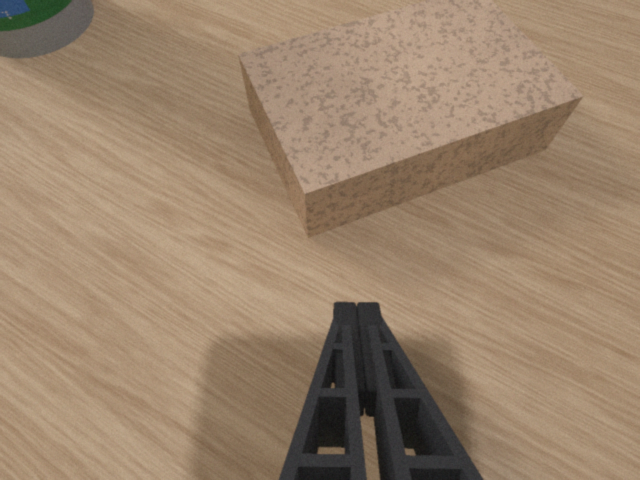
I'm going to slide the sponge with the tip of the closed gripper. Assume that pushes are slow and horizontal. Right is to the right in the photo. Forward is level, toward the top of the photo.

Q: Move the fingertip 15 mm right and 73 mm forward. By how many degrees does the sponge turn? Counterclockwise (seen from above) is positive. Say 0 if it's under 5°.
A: -14
